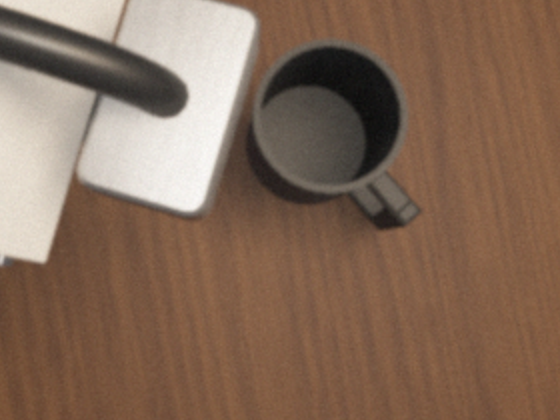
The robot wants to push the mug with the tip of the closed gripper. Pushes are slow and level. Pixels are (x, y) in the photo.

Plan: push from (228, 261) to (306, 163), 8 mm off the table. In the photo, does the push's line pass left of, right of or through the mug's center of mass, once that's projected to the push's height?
Through it

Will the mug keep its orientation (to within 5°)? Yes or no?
Yes
